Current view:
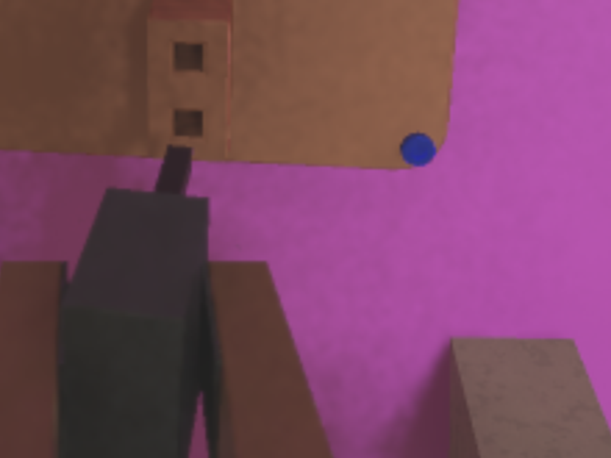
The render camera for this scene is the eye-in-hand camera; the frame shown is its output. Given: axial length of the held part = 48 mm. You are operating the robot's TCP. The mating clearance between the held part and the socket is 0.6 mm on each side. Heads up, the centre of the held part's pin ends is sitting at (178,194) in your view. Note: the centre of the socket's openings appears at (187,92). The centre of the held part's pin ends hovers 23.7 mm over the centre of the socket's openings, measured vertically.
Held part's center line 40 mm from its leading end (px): (132,368)
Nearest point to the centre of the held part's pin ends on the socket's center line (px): (178,164)
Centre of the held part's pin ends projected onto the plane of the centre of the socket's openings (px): (188,119)
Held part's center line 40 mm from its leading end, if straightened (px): (155,378)
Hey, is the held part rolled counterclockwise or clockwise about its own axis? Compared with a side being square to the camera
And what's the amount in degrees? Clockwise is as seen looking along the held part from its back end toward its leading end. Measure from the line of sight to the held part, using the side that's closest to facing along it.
Counterclockwise, 12°
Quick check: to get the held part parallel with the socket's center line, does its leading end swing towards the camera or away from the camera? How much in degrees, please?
Towards, 1°
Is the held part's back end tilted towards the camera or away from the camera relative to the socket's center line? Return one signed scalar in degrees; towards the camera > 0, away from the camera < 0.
1
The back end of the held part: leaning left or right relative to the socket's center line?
Left
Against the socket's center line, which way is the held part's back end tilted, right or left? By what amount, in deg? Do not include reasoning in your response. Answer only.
Left, 4°
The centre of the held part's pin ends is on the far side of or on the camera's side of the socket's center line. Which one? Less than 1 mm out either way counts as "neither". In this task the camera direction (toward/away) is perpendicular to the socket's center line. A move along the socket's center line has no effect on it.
Far side
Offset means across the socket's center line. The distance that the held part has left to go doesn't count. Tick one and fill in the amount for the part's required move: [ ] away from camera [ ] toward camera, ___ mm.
Toward camera, 4.8 mm
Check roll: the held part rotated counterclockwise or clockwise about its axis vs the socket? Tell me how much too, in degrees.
Clockwise, 1°
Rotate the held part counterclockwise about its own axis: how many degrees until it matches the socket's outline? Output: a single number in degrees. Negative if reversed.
1
